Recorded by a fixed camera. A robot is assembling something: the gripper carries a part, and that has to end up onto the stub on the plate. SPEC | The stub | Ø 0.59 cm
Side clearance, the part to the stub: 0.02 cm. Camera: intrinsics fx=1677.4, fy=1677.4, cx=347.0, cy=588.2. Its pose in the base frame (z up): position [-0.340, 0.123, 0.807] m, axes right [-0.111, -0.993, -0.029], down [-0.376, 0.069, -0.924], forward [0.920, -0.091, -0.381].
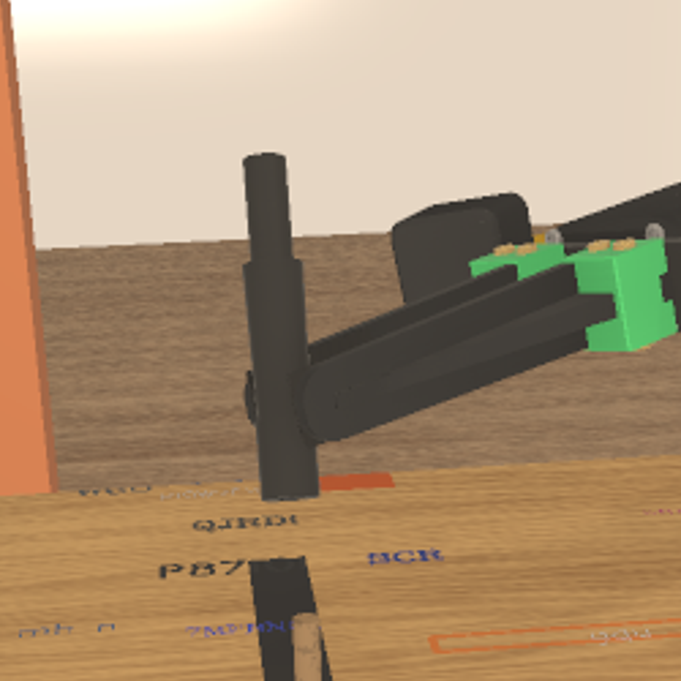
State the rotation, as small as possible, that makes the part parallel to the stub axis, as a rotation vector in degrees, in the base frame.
[0, -24, 0]
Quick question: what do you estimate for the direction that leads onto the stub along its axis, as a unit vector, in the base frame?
[0.00, 0.00, -1.00]
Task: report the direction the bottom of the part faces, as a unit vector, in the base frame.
[-0.41, -0.01, -0.91]
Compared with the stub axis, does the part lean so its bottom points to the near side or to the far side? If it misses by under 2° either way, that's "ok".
Near side
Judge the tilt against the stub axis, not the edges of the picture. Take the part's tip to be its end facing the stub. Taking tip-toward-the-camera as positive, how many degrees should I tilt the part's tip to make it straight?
-24 degrees
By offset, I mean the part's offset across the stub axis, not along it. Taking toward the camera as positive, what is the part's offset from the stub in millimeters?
-2.8 mm
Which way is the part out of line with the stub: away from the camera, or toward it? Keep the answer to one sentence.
It is out of line away from the camera.
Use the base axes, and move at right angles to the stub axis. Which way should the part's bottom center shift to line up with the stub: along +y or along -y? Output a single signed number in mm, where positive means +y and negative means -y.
-1.9
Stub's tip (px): [305, 618]
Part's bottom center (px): [290, 498]
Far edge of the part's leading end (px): [291, 501]
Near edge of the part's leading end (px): [290, 496]
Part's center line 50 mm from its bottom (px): [272, 267]
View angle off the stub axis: 67°
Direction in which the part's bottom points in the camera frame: [0.08, 1.00, -0.02]
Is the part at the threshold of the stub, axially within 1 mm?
No
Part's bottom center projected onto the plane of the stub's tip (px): [296, 614]
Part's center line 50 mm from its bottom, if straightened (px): [280, 265]
